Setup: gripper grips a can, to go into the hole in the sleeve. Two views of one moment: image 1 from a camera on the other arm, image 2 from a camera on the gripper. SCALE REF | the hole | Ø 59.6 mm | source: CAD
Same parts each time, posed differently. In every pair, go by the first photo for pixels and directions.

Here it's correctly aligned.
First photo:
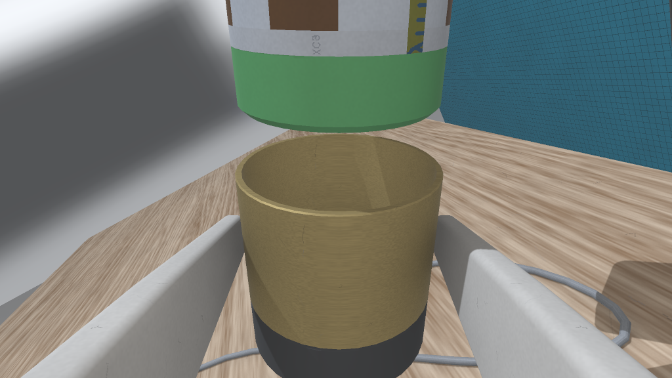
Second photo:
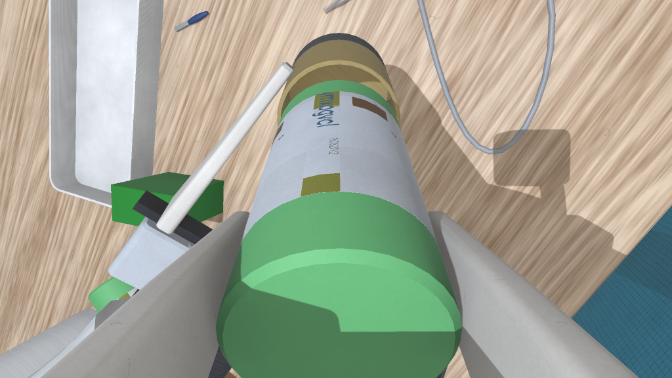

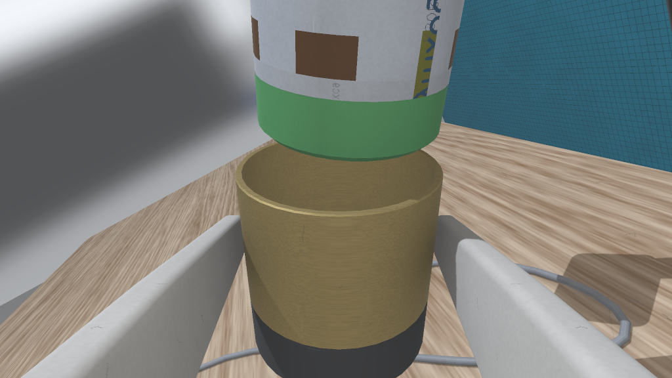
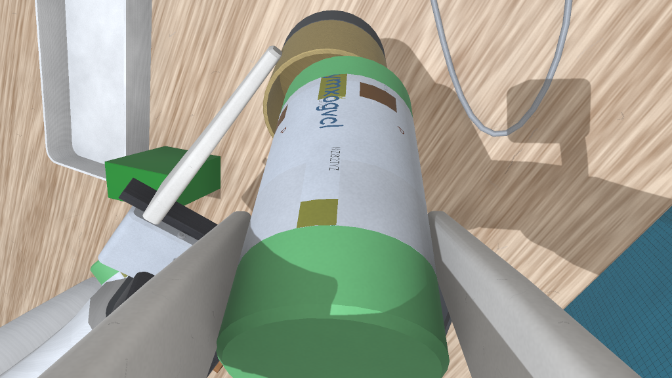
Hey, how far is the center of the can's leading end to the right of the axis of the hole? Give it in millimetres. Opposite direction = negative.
+2.9

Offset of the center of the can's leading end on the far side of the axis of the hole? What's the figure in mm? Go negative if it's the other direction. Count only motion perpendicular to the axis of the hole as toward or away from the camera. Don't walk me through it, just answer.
+10.3

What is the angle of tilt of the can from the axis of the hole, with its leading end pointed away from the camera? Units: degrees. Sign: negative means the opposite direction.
+5.3
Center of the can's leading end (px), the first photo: (348, 123)
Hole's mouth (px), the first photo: (339, 164)
